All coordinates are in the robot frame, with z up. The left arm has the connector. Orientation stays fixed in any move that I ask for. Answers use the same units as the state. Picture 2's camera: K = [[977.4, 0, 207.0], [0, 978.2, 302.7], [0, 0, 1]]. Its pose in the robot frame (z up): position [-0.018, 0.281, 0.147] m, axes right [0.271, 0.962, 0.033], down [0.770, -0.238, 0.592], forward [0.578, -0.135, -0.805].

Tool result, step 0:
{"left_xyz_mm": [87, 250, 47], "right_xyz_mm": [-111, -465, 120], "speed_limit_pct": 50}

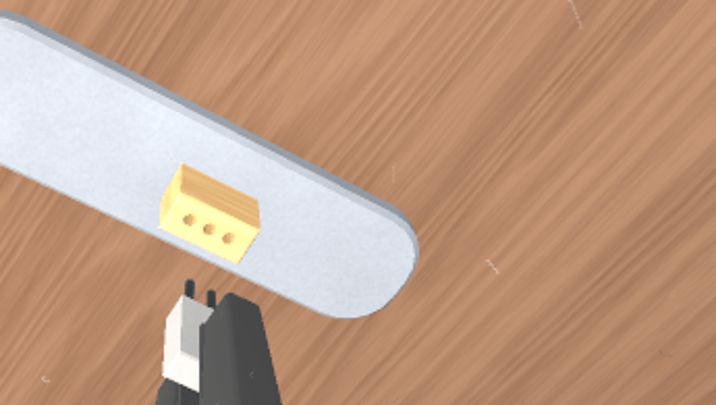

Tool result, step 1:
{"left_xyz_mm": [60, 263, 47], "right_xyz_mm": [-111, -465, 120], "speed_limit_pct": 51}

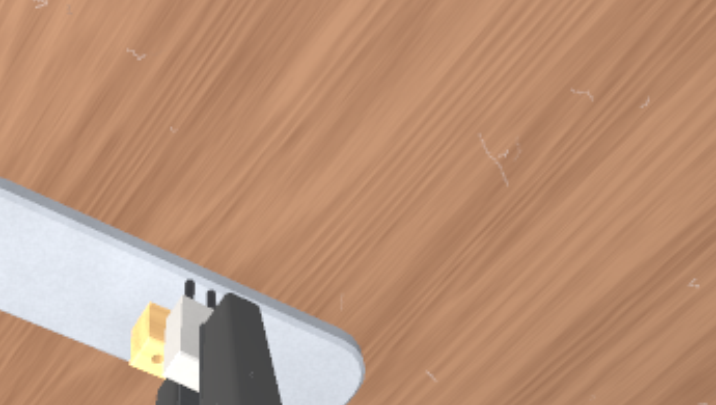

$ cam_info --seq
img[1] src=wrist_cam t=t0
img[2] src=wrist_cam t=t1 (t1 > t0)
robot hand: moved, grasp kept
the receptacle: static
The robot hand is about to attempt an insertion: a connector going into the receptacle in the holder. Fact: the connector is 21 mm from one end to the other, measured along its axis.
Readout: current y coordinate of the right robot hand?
-465 mm
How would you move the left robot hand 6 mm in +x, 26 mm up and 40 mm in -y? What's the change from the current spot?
[6, -40, 26]
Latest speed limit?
51%
